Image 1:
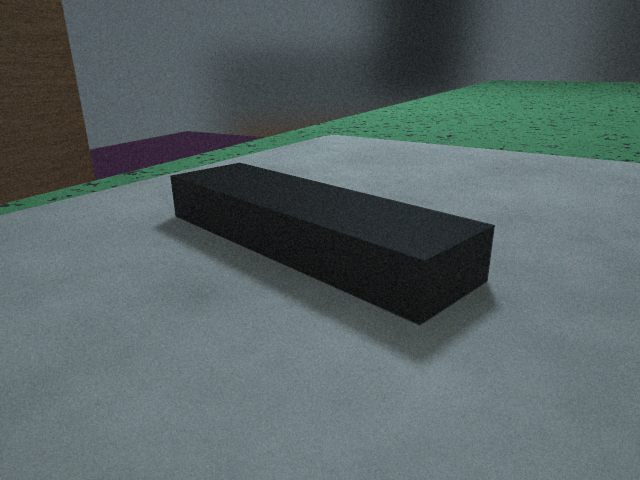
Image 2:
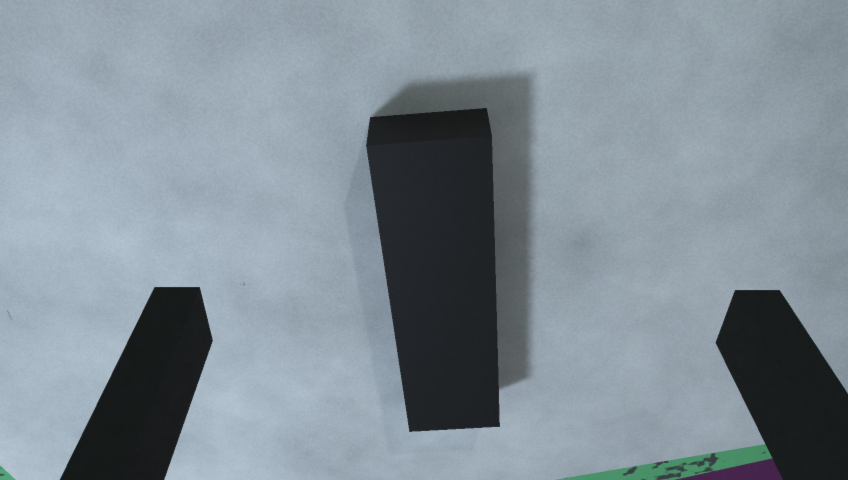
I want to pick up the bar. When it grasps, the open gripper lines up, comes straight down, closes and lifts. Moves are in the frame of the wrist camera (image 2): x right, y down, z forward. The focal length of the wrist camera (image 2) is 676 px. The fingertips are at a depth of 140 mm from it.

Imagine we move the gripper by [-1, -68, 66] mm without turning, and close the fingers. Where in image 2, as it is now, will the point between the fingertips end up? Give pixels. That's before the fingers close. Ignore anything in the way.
[448, 62]

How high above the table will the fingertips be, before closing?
4 mm

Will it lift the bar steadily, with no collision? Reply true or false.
false
